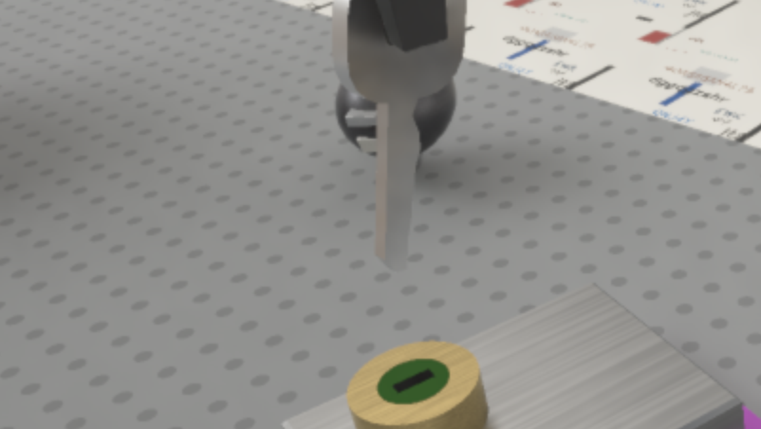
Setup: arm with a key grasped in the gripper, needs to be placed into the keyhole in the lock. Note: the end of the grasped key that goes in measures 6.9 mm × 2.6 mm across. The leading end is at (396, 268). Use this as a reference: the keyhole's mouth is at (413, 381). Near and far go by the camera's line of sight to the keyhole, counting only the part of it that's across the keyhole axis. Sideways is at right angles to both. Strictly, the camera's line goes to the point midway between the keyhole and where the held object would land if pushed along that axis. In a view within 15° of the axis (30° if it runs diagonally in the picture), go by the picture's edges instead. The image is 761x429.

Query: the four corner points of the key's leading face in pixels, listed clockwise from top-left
(386, 267), (396, 263), (406, 269), (396, 272)

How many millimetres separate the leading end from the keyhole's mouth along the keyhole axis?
24 mm

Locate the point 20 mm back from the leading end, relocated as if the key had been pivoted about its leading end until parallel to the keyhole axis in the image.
(370, 164)

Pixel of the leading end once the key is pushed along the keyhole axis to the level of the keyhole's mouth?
(424, 375)

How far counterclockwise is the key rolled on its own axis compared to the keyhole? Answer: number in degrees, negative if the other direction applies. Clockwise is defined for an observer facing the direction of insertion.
16

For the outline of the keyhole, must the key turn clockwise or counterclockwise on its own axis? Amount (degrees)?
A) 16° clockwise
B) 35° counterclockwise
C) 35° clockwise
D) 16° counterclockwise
A

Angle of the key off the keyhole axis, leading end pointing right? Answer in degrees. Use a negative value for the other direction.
-14

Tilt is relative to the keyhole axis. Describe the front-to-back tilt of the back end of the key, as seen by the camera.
Leaning away from the camera

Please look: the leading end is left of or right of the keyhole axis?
right

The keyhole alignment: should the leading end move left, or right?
left
